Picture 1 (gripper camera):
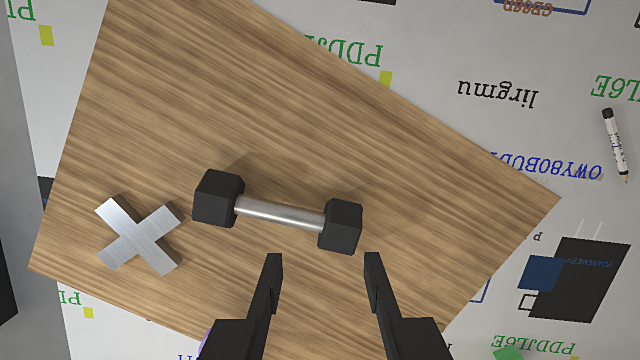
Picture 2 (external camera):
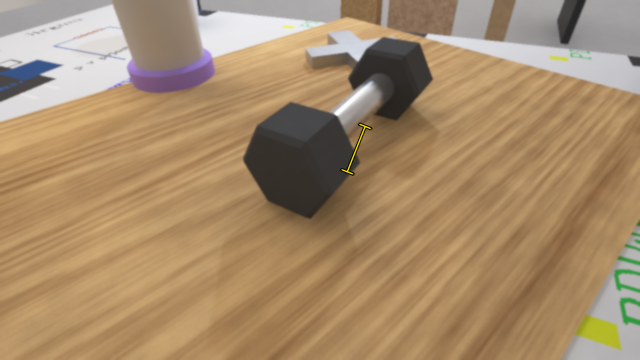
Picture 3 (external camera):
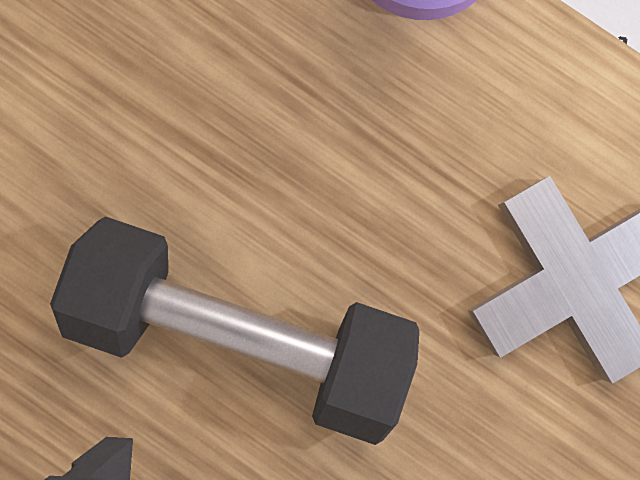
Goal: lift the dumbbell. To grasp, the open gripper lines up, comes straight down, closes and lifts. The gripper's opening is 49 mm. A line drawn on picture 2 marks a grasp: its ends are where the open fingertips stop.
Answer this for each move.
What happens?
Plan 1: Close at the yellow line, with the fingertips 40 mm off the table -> A finger catches its edge, and pushes it aside.
